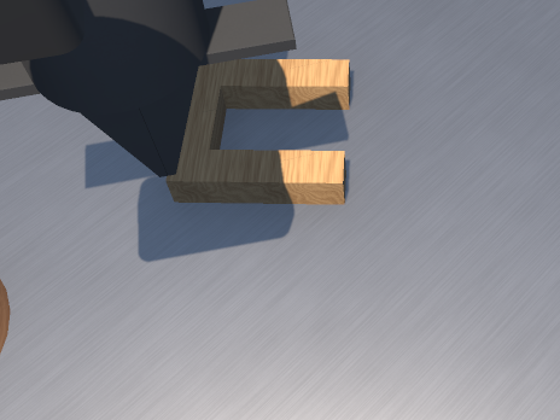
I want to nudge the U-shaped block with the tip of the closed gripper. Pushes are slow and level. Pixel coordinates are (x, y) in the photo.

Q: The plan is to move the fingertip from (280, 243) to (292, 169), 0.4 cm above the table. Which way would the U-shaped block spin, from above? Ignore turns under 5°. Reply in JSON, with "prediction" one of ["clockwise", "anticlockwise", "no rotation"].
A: {"prediction": "anticlockwise"}
